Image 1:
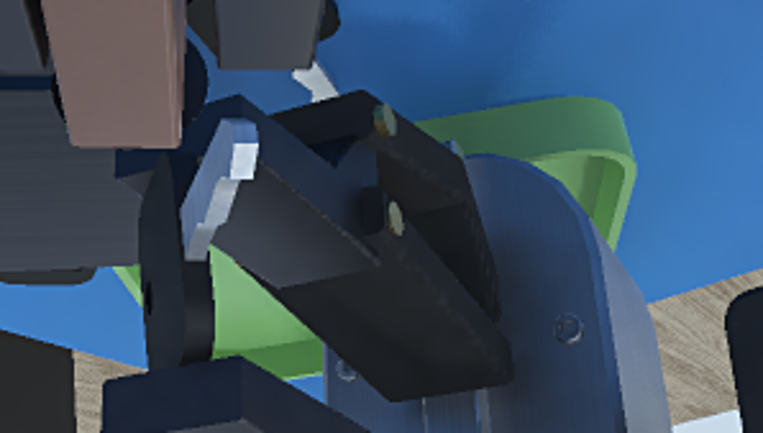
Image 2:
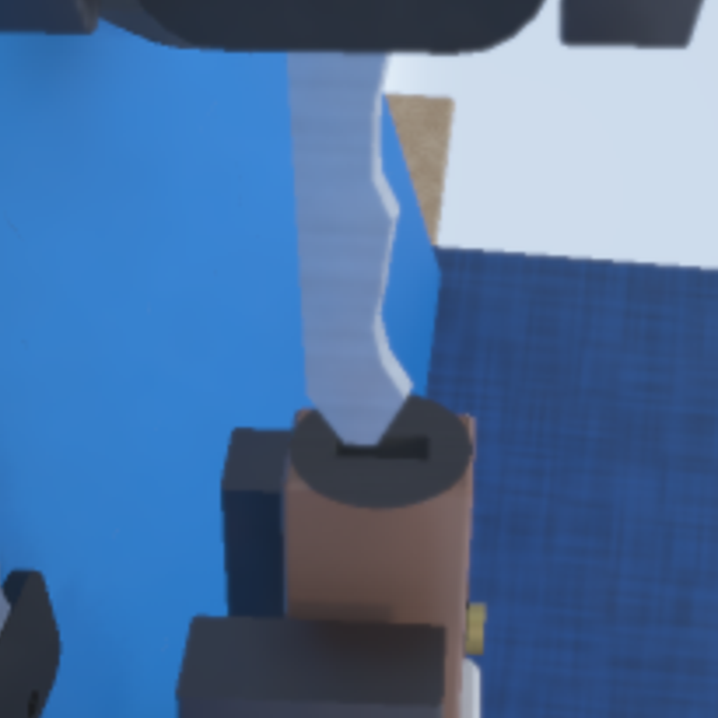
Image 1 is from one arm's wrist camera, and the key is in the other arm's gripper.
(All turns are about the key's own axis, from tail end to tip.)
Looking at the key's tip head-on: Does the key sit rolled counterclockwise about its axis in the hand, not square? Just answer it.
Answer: Yes
